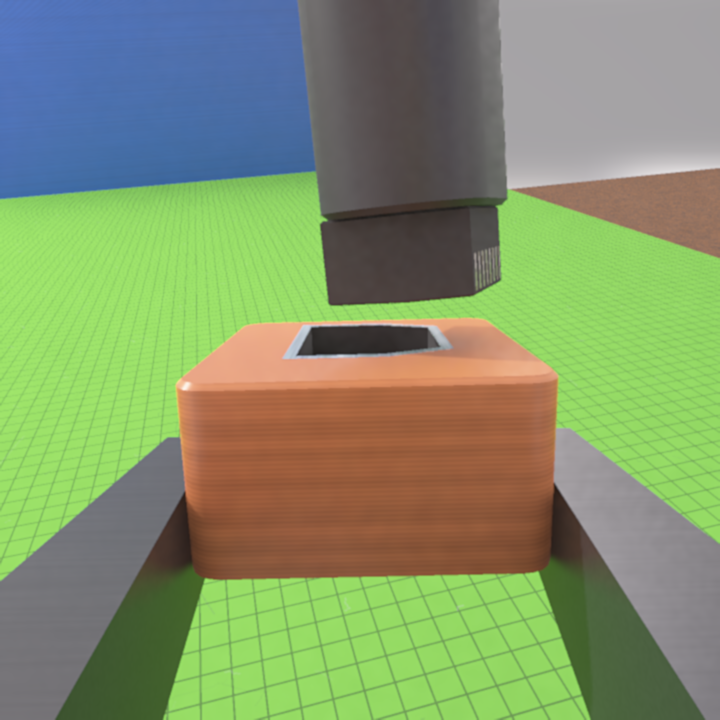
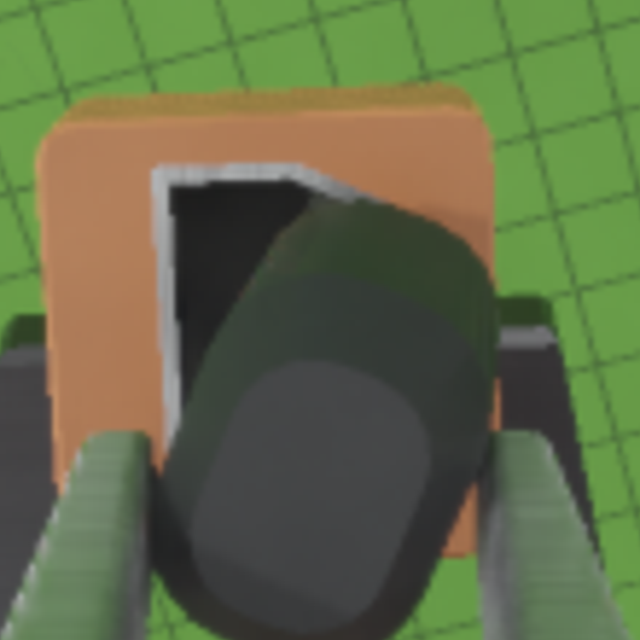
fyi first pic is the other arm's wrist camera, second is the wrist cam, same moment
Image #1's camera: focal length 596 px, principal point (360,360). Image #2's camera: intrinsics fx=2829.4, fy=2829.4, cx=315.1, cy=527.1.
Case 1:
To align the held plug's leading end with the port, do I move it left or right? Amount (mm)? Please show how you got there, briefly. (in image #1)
Leading end at (424,291), port at (369,338)
Gap along the axis ≈ 5.3 mm
Pushed straight in, it lands at (424,340)
Its miss has a component of 55.2 px right
Scale that way ≈ 8.98 px/mm
Offset = 55.2 / 8.98 = 6.1 mm
Final answer: 6.1 mm left
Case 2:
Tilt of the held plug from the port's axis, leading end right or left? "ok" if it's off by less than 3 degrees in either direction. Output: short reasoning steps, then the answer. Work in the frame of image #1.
Leading end at (424,291)
20 mm back along its center line: (409,94)
If it were straight, that would be at (423,93)
The difference has a component of 14.1 px left
At about 9.96 px/mm, that's 14.1 / 9.96 = 1.4 mm
Its back end leans asin(1.4 / 20) = 4° that way, so its leading end points right
Final answer: Right
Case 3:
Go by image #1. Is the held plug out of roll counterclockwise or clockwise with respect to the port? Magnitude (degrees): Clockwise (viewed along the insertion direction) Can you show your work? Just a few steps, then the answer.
Across its leading end, its midline runs from (364,294) to (489,288)
Matched to the port, that would run from (359,298) to (489,285)
So it's rolled about 24° clockwise
Final answer: 24 degrees clockwise
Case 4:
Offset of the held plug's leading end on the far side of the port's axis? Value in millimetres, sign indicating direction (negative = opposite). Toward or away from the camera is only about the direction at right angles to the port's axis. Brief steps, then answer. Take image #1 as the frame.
Leading end at (424,291), port at (369,338)
Gap along the axis ≈ 5.3 mm
Pushed straight in, it lands at (424,340)
Its miss has a component of 2.8 px toward the camera
Scale that way ≈ 1.62 px/mm
Offset = 2.8 / 1.62 = 1.7 mm
Final answer: -1.7
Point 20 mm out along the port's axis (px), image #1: (364,152)
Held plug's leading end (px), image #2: (361,344)
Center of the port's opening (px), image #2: (276,306)
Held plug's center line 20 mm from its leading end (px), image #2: (341,401)
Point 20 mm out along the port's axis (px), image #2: (270,359)
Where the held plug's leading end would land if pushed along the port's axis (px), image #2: (360,331)
